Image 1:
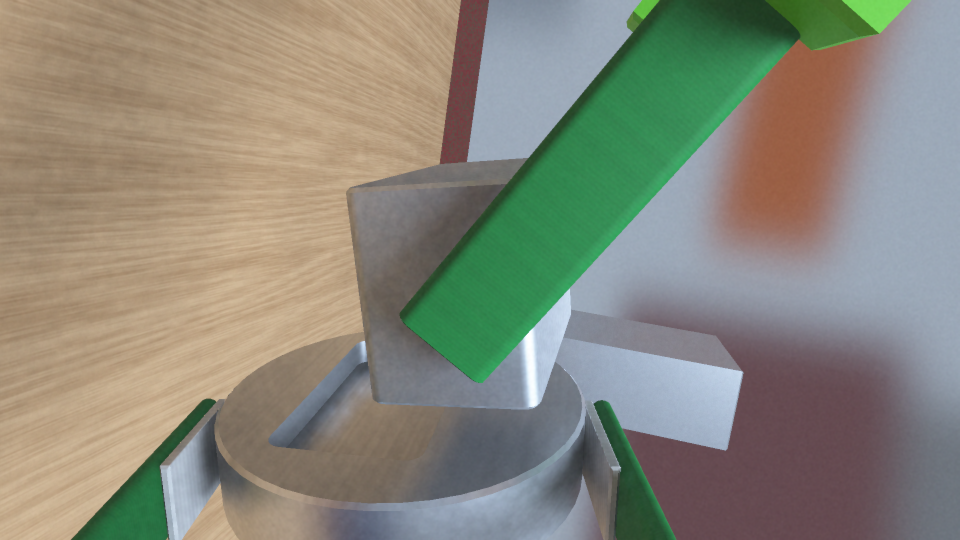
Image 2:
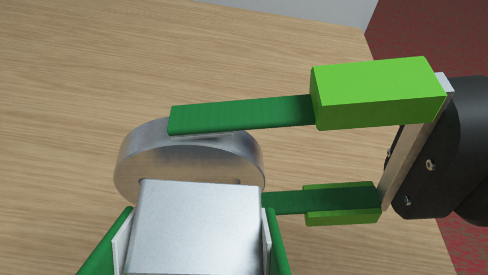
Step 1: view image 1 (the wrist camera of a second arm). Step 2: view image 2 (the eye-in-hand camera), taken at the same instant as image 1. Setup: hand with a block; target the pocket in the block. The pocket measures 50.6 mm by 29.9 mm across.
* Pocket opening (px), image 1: [384, 388]
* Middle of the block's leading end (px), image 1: [486, 351]
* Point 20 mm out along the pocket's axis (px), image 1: [380, 301]
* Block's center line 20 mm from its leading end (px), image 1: [478, 251]
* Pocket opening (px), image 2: [191, 192]
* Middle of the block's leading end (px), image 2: [201, 194]
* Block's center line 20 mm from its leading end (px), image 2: [197, 240]
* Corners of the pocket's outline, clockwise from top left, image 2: [136, 178], [241, 178], [237, 205], [147, 205]
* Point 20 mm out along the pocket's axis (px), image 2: [188, 229]
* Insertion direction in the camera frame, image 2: [-0.04, -0.78, 0.62]
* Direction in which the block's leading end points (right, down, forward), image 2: [0.00, -0.84, 0.55]
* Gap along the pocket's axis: 13 mm
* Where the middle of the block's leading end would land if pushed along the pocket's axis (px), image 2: [202, 168]
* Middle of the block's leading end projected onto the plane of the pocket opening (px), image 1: [486, 413]

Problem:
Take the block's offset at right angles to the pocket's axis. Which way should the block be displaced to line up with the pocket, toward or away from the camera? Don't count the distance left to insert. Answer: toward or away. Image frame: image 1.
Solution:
away

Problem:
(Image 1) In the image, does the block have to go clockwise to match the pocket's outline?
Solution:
No.

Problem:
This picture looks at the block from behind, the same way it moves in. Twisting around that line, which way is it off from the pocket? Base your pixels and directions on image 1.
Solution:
Clockwise.

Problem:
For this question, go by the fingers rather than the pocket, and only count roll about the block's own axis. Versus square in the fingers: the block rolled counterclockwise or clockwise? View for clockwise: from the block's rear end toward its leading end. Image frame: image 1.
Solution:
Clockwise

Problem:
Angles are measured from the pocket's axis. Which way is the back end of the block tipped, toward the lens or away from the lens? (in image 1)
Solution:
Away from the lens

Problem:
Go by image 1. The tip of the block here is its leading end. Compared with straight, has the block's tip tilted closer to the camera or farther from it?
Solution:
Closer to the camera.

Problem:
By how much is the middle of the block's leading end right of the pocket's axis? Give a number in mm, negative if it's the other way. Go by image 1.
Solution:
21

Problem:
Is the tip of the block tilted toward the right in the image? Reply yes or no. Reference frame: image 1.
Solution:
yes

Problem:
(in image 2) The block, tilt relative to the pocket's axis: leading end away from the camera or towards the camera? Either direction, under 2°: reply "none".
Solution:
Towards

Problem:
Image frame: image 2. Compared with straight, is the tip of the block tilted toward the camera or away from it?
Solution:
The tip is tilted 6° toward the camera.
